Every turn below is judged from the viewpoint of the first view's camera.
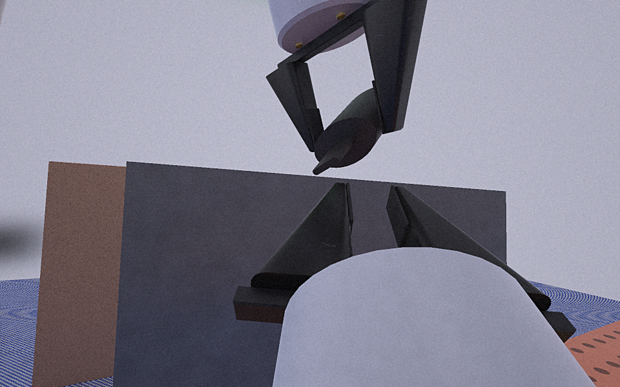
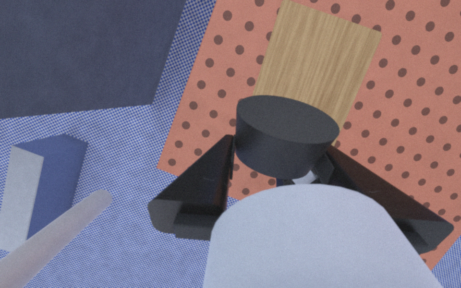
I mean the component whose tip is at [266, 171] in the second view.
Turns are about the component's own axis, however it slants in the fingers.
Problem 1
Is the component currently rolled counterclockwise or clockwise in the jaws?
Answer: counterclockwise
